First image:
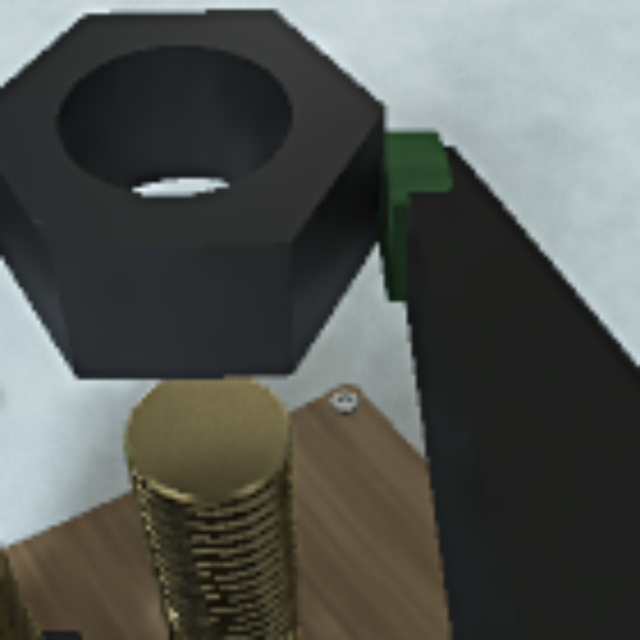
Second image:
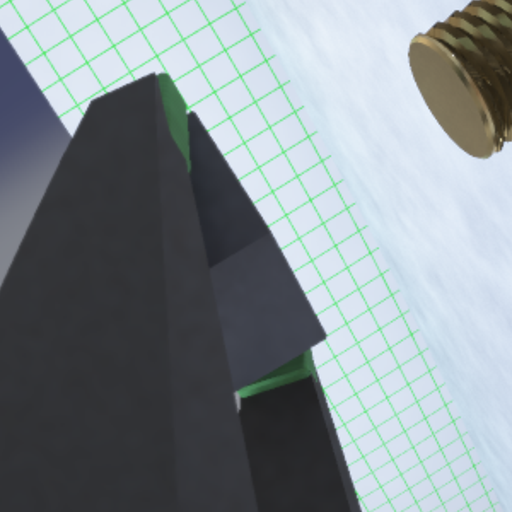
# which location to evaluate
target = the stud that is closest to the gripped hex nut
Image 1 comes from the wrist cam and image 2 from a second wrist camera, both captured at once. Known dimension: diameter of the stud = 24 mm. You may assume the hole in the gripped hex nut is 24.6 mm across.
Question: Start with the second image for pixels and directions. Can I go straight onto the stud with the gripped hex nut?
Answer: Yes. It's lined up and straight, so slide it straight on.
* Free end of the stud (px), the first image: (207, 430)
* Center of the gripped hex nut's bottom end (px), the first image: (186, 250)
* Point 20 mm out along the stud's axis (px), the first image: (196, 341)
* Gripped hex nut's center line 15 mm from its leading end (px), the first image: (177, 153)
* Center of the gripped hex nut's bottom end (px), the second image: (256, 220)
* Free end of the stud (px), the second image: (446, 100)
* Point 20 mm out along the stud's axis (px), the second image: (346, 163)
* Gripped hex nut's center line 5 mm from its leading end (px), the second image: (229, 236)
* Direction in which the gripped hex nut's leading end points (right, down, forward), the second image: [0.86, -0.51, -0.06]
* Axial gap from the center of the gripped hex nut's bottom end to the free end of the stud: 37.0 mm
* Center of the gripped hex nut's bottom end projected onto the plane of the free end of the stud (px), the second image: (447, 100)
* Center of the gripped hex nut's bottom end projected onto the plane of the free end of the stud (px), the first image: (207, 431)
